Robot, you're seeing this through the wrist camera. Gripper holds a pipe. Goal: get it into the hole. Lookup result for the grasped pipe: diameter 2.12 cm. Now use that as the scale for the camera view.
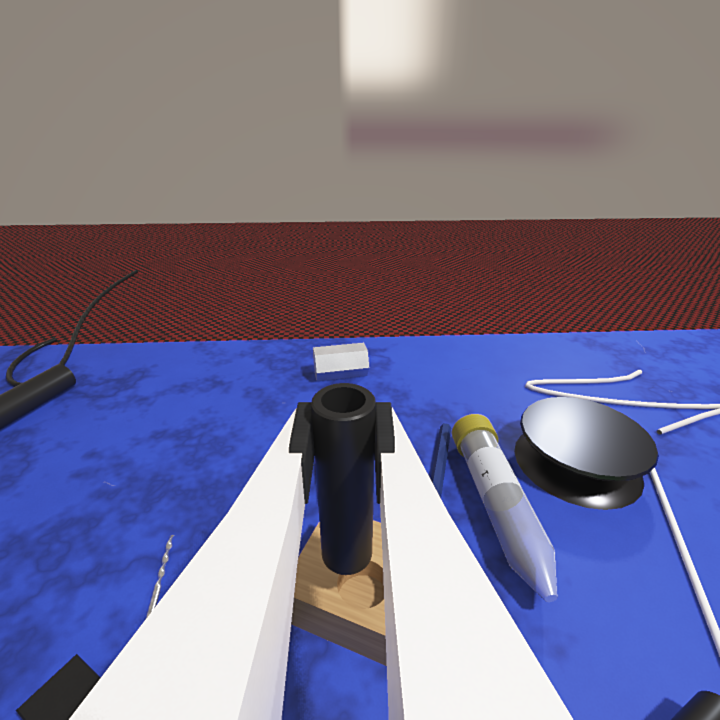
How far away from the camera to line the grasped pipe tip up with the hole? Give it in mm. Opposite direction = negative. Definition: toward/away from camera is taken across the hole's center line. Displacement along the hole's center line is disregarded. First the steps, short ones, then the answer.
Tip at (347, 551), hole at (363, 582)
Gap along the axis ≈ 16.1 mm
Pushed straight in, it lands at (347, 575)
Its miss has a component of 7.8 px farther from the camera
Scale that way ≈ 2.17 px/mm
Offset = 7.8 / 2.17 = 3.6 mm
So: -3.6
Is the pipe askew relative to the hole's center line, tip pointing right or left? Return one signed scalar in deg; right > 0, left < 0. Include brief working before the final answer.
Tip at (347, 551)
50 mm back along its center line: (344, 461)
If it were straight, that would be at (344, 461)
The difference has a component of 0.0 px right
At about 2.78 px/mm, that's 0.0 / 2.78 = 0.0 mm
Its top leans asin(0.0 / 50) = 0° that way
So: 0
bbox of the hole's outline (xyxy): [337, 559, 388, 608]
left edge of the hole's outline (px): (337, 583)
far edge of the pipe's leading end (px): (347, 530)
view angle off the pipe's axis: 36°
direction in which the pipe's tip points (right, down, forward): [0.00, 0.87, 0.49]
